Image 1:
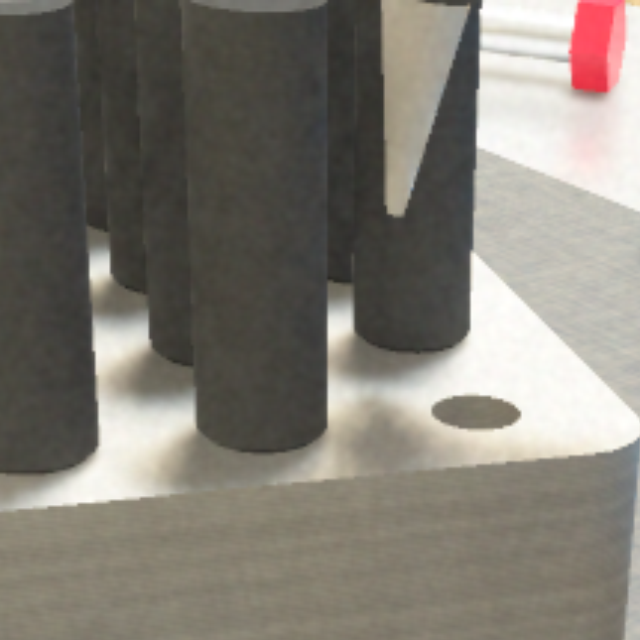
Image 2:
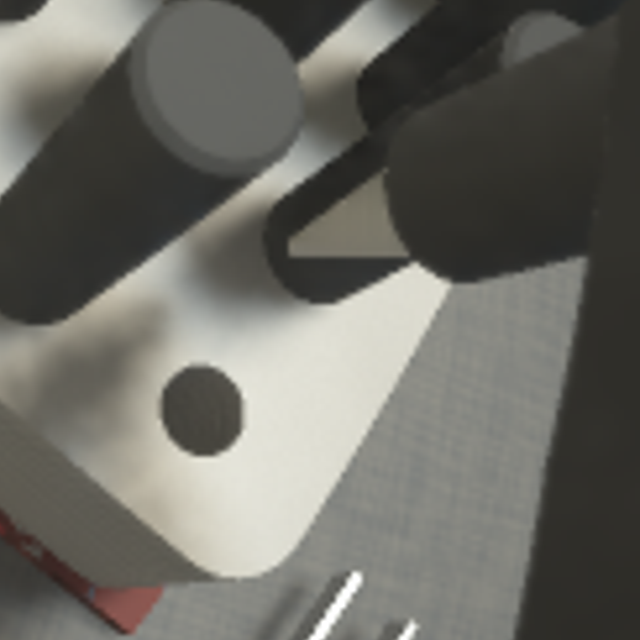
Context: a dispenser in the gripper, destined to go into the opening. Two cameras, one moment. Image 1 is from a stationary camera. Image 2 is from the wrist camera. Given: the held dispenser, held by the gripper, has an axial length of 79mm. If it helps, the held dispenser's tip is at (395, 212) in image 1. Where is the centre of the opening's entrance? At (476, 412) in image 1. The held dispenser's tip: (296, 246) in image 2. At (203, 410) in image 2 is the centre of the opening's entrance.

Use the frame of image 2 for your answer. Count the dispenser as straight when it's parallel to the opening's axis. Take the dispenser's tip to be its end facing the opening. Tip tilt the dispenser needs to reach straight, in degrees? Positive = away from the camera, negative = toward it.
-4°

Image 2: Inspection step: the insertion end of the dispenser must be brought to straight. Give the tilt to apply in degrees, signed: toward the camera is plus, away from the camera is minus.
4°

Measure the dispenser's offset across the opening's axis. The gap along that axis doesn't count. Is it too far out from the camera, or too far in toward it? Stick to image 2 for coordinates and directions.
Too far out from the camera, 7 mm.

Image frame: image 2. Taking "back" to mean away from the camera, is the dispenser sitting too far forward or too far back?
too far back

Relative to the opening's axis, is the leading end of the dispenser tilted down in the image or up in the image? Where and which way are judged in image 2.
Up

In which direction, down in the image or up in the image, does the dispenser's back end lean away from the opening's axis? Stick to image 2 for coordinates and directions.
Down
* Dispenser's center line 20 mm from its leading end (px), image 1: (418, 50)
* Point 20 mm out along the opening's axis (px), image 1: (482, 255)
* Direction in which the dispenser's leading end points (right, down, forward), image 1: [-0.20, 0.80, 0.56]
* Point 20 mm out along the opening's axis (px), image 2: (285, 376)
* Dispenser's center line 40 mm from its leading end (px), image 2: (543, 161)
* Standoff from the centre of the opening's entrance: 22 mm
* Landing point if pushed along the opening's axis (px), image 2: (207, 301)
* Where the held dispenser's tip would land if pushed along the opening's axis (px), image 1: (392, 383)
